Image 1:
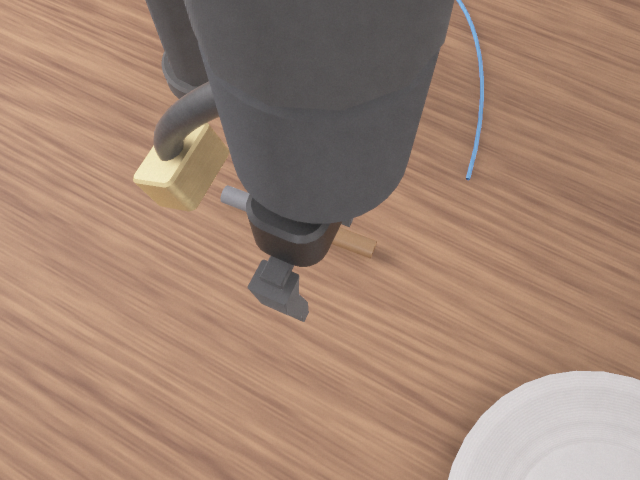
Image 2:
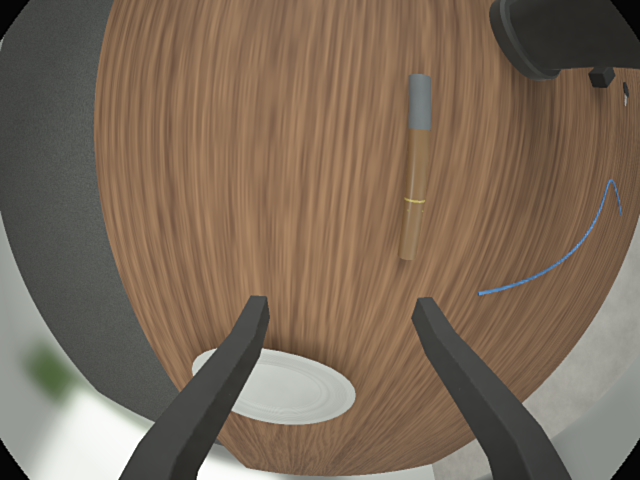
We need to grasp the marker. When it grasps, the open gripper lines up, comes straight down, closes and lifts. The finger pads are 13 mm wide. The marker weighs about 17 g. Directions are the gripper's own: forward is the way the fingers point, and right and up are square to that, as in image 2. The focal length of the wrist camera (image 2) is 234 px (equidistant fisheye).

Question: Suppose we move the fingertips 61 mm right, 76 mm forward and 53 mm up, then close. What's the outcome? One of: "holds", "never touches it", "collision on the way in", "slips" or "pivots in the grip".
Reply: never touches it

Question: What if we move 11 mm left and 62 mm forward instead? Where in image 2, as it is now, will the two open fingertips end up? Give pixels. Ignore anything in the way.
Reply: [271, 244] and [368, 246]

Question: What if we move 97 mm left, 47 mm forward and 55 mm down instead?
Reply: [175, 309] and [246, 318]

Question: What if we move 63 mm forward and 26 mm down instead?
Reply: [289, 277] and [379, 278]

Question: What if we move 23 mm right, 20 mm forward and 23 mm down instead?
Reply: [321, 317] and [429, 314]
